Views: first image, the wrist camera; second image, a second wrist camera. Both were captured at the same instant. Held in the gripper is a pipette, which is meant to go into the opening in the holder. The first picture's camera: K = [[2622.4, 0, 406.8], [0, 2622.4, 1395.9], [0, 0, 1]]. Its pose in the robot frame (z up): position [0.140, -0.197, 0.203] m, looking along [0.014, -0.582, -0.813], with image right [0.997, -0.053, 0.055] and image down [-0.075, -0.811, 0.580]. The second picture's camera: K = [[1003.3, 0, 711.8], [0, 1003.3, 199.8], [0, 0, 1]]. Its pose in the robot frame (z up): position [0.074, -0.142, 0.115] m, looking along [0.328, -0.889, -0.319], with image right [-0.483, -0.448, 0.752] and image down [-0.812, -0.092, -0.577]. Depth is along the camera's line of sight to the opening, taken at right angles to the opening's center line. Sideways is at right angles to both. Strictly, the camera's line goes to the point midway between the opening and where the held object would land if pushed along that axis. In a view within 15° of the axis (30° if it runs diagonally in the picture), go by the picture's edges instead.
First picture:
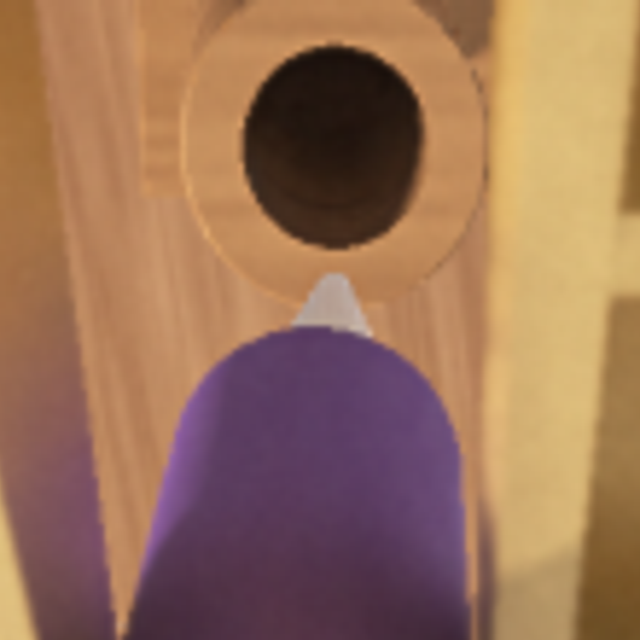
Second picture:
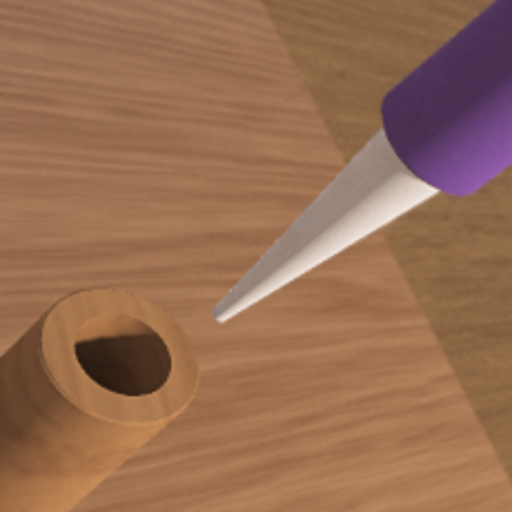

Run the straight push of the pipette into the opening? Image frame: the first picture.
No. Swing the pipette's back end 3 degrees to the right, pivoting on its leading end. Shift the pipette 7.0 mm toward the top of the picture. Then guide it straight in.
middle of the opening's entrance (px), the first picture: (335, 149)
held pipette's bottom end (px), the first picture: (334, 289)
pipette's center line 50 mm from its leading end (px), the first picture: (314, 502)
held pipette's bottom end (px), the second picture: (219, 314)
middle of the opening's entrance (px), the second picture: (124, 353)
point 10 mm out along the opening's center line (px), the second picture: (164, 316)
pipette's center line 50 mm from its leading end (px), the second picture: (456, 122)
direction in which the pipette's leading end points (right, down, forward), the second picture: [-0.78, 0.53, 0.34]
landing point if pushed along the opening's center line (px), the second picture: (171, 357)
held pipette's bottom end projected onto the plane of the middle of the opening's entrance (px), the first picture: (329, 251)

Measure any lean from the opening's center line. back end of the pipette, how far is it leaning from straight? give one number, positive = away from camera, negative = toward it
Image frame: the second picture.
-2°

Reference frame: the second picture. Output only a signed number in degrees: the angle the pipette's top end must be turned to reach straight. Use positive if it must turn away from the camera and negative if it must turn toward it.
2

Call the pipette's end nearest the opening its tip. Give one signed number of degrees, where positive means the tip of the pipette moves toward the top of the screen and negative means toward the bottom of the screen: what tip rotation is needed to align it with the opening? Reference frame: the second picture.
-2

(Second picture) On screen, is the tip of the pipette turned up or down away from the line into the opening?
up
